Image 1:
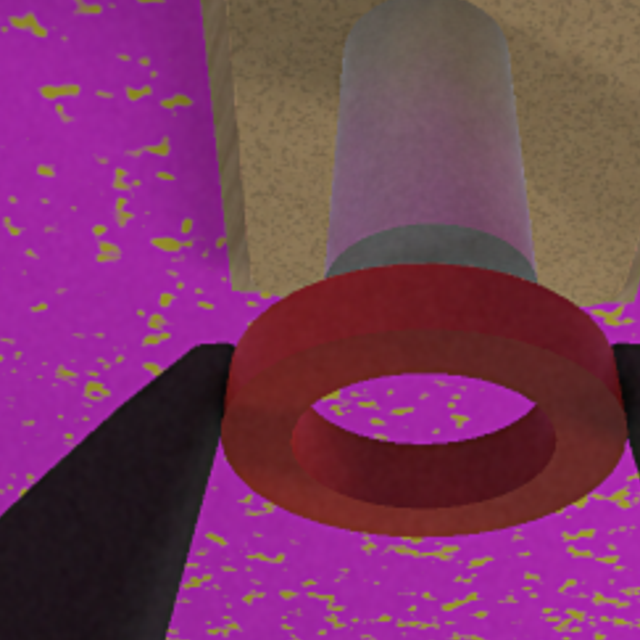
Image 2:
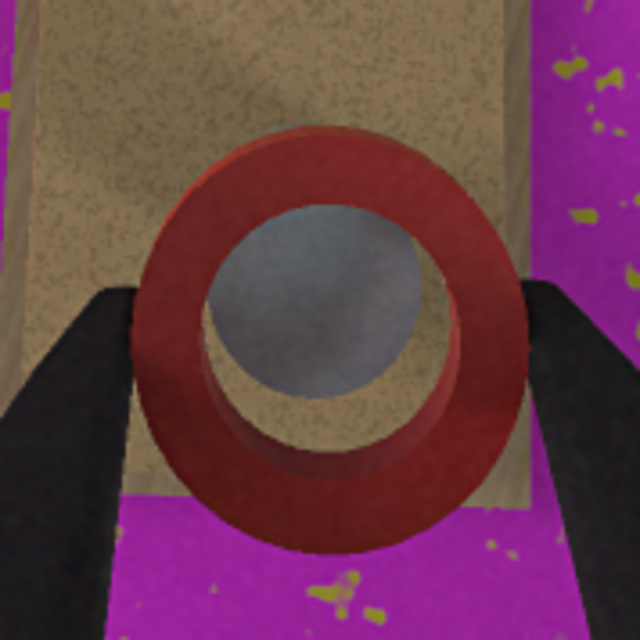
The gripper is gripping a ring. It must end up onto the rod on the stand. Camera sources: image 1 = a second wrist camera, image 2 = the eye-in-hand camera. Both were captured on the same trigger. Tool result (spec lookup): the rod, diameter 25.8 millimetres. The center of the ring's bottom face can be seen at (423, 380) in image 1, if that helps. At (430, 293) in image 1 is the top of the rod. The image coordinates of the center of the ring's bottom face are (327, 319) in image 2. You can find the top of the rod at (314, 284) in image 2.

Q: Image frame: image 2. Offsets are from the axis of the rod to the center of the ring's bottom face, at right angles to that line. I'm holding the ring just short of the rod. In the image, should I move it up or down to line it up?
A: up
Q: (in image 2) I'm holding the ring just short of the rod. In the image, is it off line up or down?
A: down
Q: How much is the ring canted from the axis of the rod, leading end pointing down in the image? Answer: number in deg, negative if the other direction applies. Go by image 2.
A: 0.0
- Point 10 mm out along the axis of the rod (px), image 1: (432, 370)
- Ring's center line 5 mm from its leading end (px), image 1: (423, 424)
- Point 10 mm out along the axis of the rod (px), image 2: (317, 308)
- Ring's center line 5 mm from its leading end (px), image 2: (329, 333)
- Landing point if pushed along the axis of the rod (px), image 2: (322, 291)
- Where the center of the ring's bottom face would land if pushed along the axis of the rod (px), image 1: (422, 289)
